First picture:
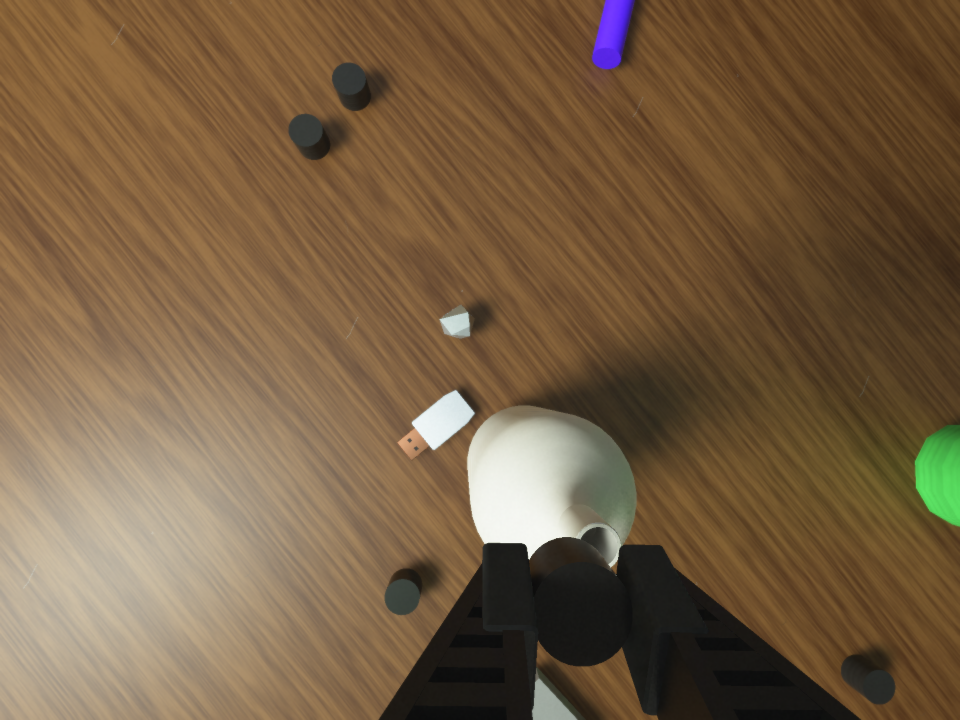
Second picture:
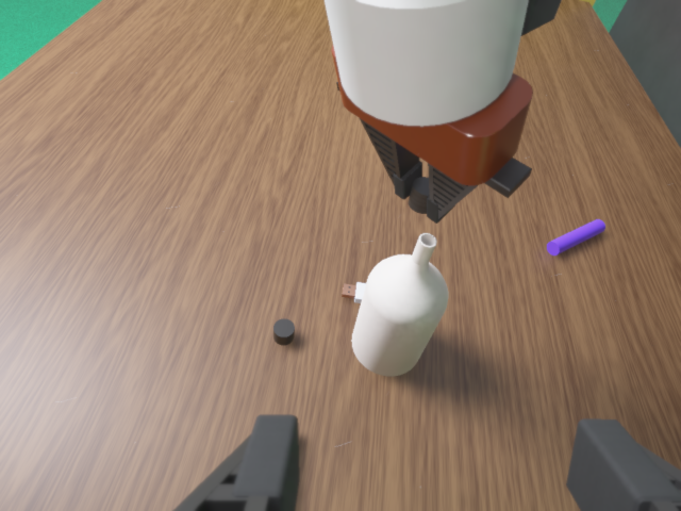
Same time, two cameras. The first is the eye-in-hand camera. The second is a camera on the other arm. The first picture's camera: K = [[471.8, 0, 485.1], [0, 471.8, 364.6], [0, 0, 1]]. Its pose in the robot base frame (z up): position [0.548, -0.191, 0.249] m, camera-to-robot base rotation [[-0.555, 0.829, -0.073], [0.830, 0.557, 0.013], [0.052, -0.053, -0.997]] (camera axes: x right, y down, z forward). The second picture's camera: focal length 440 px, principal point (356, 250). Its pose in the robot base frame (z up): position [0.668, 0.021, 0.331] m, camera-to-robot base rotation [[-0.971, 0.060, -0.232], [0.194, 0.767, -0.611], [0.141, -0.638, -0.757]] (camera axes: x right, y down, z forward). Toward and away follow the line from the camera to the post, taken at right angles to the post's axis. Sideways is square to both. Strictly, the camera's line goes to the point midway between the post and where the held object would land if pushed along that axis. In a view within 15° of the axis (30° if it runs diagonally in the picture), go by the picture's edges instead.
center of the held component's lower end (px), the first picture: (566, 580)
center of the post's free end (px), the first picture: (598, 547)
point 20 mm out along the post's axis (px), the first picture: (627, 580)
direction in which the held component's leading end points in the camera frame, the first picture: [-0.01, 0.06, 1.00]
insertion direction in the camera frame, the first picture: [-0.05, 0.05, 1.00]
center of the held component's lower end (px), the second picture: (421, 204)
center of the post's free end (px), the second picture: (428, 239)
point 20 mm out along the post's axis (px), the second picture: (437, 217)
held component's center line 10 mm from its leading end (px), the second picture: (425, 191)
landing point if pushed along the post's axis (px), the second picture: (413, 228)
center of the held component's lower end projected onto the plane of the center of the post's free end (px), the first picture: (547, 546)
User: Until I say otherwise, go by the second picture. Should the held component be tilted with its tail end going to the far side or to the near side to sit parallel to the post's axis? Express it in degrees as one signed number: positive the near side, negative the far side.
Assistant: 2
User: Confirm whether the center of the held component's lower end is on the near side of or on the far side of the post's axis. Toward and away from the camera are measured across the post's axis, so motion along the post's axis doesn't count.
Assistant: far side
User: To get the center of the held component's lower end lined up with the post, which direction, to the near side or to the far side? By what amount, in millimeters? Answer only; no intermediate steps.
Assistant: 5.6 mm to the near side
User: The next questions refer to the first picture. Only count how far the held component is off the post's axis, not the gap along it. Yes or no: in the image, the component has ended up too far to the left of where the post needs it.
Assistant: Yes
